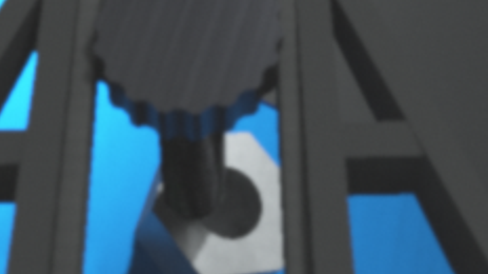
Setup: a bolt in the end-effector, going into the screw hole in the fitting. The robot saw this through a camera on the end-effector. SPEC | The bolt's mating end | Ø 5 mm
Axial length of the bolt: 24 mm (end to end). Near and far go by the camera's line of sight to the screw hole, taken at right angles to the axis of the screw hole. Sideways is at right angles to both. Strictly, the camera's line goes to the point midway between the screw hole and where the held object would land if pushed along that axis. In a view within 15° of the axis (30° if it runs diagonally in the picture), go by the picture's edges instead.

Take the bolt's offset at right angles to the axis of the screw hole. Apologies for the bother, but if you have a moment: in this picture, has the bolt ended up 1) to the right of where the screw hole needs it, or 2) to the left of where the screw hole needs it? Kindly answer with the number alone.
2
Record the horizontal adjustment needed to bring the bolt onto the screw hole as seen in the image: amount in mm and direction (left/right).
2.6 mm right
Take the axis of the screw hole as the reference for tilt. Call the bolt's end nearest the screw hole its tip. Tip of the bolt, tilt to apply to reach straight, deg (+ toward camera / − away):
12.1°
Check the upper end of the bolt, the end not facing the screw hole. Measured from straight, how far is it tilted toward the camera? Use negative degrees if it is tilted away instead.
12.1°
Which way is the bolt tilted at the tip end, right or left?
Right
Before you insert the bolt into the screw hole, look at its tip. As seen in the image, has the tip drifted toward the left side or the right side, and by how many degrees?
The right side, 15.8 degrees
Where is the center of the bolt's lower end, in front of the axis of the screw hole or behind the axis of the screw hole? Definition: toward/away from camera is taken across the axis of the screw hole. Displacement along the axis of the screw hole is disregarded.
in front
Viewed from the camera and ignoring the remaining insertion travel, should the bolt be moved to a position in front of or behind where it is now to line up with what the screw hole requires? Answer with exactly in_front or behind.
behind
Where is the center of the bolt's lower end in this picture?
(193, 191)
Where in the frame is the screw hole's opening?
(228, 201)
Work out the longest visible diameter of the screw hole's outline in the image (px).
77 px
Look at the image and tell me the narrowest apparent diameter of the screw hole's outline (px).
67 px
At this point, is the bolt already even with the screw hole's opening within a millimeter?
yes
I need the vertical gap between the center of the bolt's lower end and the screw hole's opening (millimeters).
0.9 mm
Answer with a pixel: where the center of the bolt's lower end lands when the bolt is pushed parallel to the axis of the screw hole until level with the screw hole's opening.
(189, 196)
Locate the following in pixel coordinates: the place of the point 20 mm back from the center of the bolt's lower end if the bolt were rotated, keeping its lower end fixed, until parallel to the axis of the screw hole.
(292, 65)
